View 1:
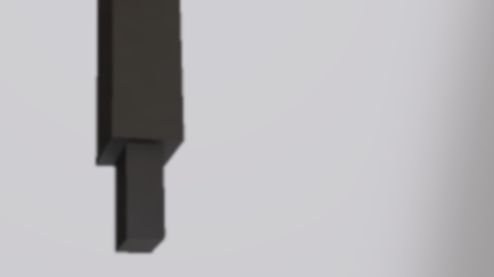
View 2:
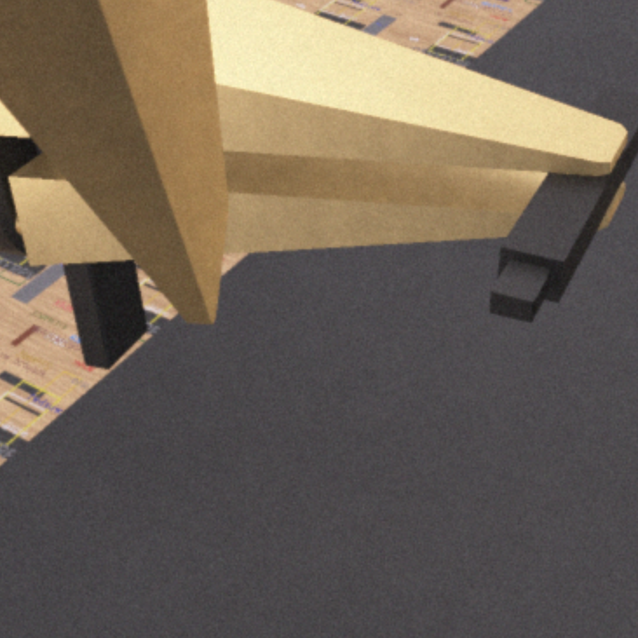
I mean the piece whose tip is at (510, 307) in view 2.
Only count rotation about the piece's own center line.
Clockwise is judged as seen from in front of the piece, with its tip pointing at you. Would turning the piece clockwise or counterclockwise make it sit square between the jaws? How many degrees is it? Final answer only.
5° counterclockwise
